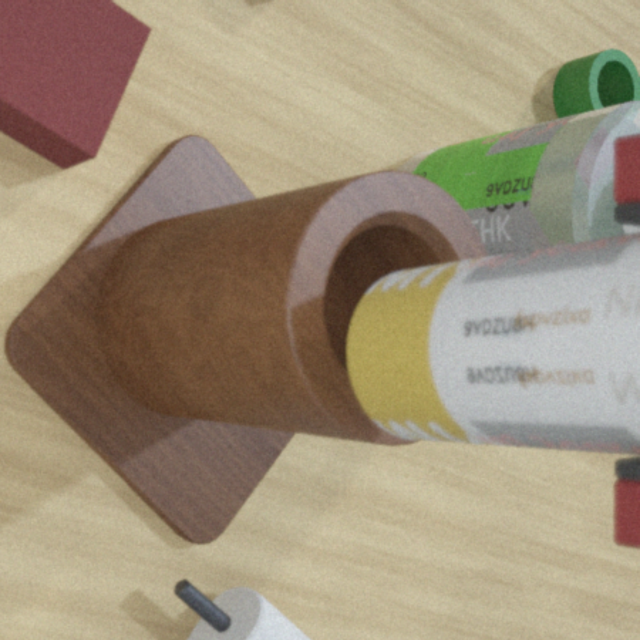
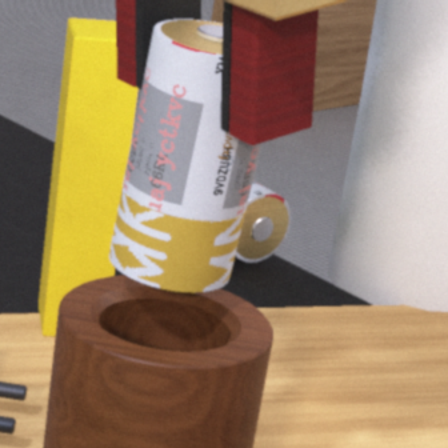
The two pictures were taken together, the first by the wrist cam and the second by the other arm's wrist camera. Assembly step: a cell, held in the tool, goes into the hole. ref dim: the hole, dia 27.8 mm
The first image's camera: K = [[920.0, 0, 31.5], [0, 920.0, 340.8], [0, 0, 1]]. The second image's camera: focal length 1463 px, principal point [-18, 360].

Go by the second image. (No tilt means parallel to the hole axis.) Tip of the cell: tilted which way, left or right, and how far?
4° to the left

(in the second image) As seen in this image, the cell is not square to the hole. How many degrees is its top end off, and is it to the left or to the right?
4 degrees, to the right

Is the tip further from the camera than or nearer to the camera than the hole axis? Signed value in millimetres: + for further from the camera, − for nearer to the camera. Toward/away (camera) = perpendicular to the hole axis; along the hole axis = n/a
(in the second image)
+9.0

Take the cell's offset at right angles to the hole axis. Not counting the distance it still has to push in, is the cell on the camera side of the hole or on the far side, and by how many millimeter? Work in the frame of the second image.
On the far side, 9.0 mm.

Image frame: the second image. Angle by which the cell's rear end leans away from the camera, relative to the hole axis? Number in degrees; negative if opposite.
-1

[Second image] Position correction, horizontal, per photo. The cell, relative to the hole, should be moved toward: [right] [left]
Right
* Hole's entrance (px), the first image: [399, 308]
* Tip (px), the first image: [413, 354]
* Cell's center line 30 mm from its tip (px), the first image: [595, 346]
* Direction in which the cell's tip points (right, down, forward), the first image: [-0.36, 0.05, 0.93]
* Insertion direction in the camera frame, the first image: [-0.40, 0.00, 0.92]
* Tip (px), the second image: [168, 266]
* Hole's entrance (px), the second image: [165, 317]
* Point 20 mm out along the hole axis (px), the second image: [178, 229]
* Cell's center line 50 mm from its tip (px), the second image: [219, 37]
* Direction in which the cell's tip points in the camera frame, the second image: [-0.14, 0.87, 0.47]
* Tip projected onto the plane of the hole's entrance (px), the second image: [163, 299]
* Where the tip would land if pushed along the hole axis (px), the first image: [376, 354]

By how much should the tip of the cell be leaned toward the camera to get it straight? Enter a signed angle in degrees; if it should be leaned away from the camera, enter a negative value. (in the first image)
3°

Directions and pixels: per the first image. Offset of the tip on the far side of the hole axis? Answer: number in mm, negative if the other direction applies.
-5.1

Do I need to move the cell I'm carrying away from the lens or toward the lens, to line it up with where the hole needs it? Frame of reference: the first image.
I need to move it away from the lens.

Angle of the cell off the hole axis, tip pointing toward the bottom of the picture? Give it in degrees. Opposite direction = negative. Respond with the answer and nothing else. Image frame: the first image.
+3
